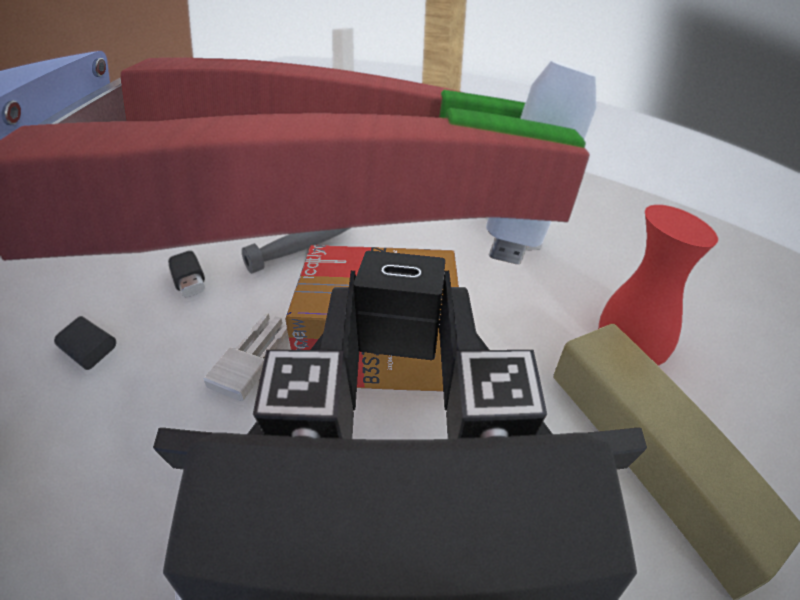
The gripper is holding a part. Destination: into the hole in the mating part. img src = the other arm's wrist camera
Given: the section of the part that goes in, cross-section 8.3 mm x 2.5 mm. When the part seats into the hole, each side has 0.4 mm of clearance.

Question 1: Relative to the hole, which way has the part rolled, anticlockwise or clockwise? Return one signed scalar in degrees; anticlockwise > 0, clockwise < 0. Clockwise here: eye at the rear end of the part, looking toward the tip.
2
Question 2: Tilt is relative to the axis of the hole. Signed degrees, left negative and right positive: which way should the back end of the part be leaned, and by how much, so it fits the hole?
-9°
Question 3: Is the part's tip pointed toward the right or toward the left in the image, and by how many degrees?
Toward the left, 9°
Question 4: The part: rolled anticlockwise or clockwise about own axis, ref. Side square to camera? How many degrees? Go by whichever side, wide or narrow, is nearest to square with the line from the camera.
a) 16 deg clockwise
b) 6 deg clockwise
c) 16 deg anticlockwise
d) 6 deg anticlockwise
c
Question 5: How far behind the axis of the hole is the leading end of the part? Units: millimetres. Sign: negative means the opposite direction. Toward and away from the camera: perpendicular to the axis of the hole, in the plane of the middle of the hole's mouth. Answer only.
-1
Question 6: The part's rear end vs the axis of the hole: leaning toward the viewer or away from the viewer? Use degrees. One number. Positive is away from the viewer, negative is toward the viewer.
-1
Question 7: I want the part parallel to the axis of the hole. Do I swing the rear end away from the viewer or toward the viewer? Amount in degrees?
away, 1 deg
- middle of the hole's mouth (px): (401, 270)
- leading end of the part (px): (504, 259)
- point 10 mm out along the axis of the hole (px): (402, 237)
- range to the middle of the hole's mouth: 11.3 cm
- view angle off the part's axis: 58 deg
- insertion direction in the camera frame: [-0.02, 0.77, 0.64]
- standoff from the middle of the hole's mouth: 7 mm
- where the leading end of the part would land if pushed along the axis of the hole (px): (500, 283)
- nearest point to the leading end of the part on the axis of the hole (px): (401, 246)
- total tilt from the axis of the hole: 9 deg
